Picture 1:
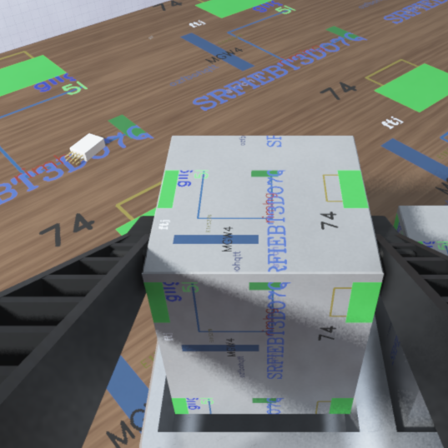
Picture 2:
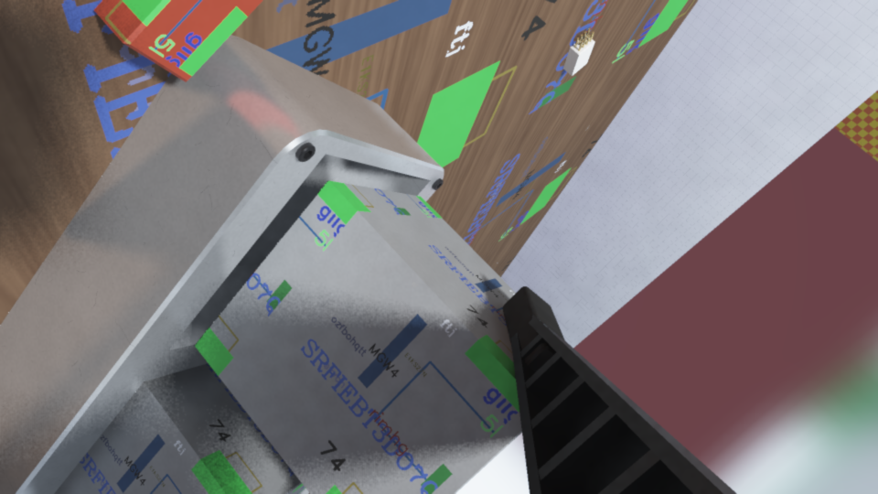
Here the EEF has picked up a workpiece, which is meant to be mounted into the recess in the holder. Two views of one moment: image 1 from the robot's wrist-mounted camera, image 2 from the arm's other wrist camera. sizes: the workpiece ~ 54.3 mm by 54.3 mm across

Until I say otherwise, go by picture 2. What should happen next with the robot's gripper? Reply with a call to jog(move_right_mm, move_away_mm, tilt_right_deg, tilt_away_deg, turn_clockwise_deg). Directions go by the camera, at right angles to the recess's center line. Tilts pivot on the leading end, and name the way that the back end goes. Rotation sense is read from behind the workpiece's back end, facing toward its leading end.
jog(0.7, -1.4, 0, 0, 0)
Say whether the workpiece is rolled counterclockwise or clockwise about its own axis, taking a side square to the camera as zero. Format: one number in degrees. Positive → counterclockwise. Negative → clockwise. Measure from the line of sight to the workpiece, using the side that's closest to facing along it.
+25.0
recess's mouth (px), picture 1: [259, 345]
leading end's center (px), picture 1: [262, 340]
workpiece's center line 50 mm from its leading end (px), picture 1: [262, 239]
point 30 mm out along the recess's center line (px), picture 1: [258, 290]
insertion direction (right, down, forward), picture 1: [0.00, 0.72, 0.69]
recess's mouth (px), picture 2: [317, 254]
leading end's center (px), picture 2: [320, 261]
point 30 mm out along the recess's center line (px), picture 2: [388, 334]
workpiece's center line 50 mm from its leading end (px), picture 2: [442, 399]
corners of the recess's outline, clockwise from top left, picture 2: [325, 153], [430, 180], [311, 316], [168, 350]
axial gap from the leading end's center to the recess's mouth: 2 mm
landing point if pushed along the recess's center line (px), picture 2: [316, 257]
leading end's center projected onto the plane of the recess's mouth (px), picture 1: [262, 343]
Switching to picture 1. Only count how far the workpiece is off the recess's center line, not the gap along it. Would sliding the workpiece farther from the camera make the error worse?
Yes
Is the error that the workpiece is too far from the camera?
Yes
